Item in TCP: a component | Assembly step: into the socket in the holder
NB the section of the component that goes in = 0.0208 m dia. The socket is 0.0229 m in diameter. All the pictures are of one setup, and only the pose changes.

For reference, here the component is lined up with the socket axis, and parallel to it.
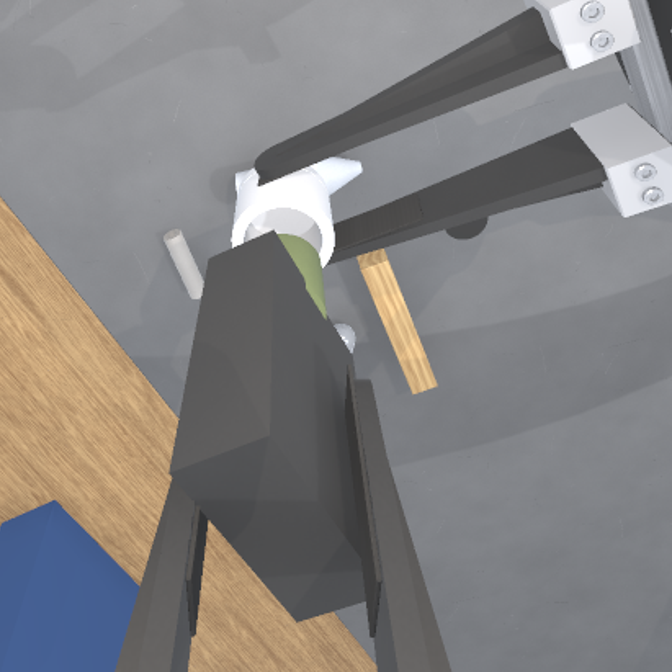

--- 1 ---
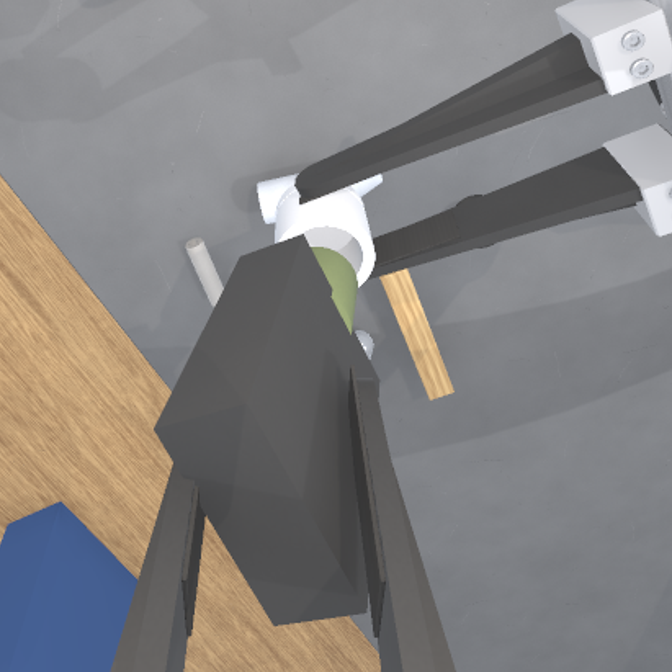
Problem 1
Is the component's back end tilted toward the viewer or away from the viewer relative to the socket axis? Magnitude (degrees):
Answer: Toward, 6.8 degrees
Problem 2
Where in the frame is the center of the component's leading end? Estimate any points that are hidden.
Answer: [320, 278]

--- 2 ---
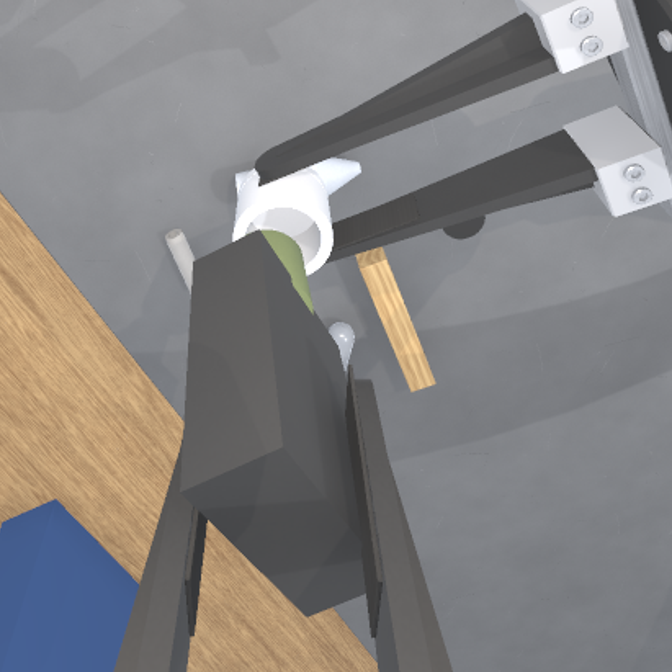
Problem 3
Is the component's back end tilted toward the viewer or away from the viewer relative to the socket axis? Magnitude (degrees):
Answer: Away, 2.2 degrees
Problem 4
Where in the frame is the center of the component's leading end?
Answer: [264, 259]

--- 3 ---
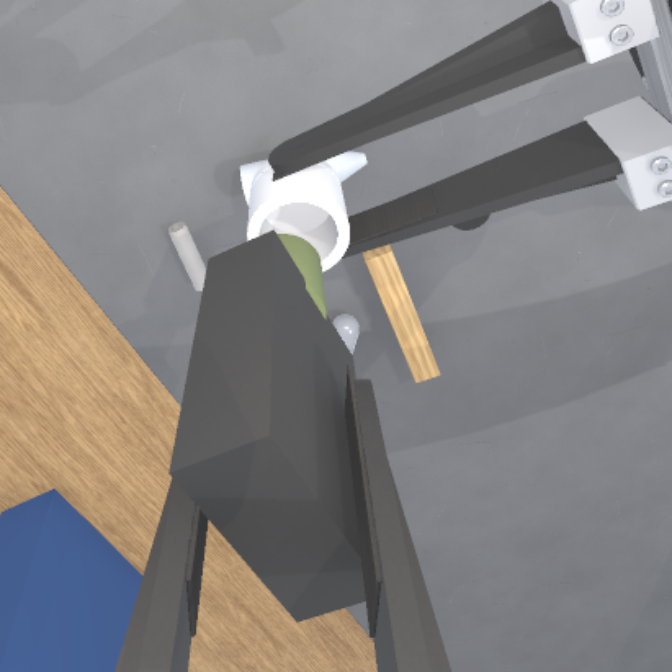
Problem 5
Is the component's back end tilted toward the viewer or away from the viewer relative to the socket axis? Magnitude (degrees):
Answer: Toward, 1.0 degrees
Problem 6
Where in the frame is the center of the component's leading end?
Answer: [283, 264]

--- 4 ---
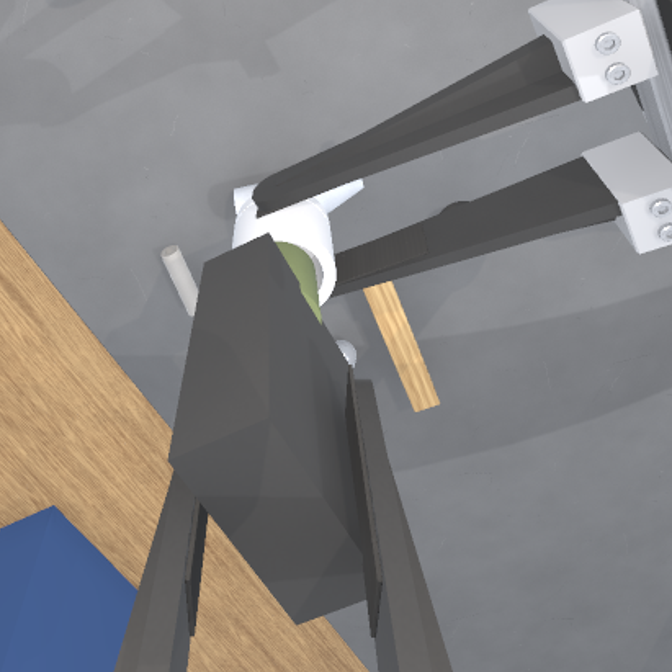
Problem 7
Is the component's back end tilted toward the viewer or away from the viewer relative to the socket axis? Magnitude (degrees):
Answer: Toward, 3.7 degrees
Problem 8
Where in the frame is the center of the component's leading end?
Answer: [277, 272]

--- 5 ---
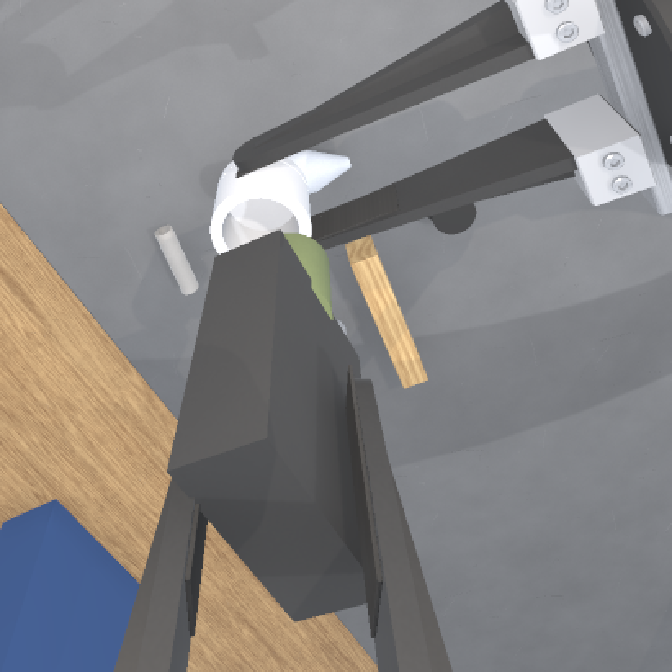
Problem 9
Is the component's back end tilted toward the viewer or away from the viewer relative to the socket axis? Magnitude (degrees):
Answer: Away, 0.7 degrees
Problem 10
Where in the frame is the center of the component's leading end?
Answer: [291, 262]

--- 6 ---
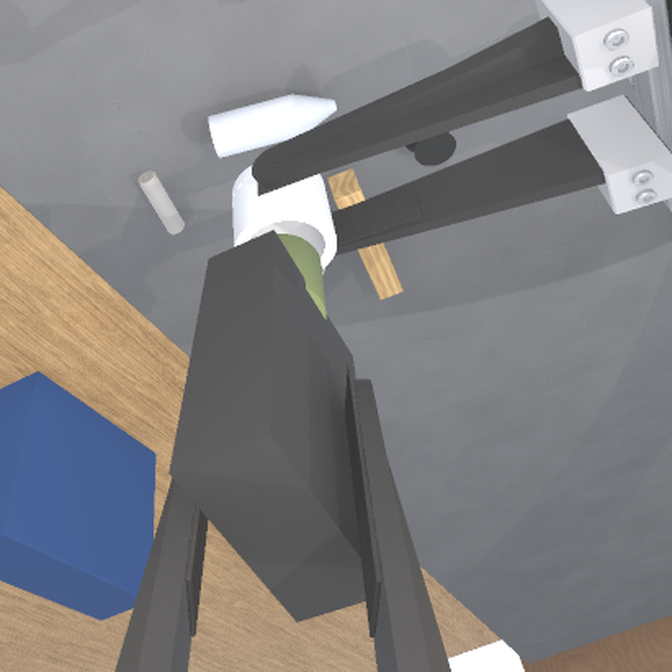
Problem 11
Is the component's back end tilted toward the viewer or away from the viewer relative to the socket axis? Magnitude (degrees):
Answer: Toward, 12.8 degrees
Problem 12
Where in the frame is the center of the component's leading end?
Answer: [283, 264]

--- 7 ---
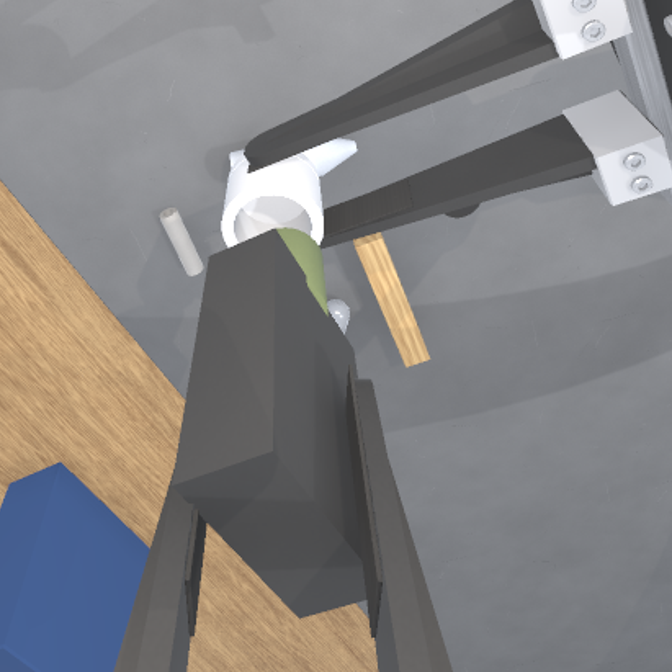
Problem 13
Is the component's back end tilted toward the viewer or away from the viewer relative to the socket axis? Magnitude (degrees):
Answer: Away, 0.5 degrees
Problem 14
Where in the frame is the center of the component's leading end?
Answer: [284, 257]
